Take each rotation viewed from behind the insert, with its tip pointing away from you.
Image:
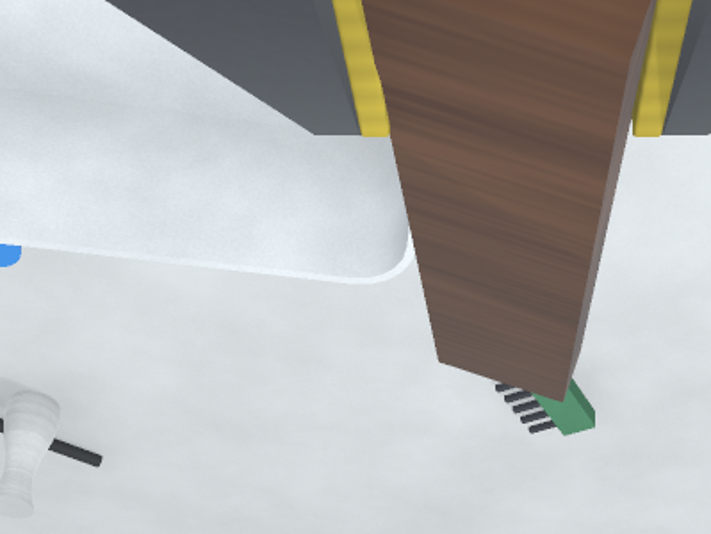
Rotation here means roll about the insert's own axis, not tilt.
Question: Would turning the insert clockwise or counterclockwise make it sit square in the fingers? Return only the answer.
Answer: Counterclockwise
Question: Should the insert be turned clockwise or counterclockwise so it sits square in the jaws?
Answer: Counterclockwise
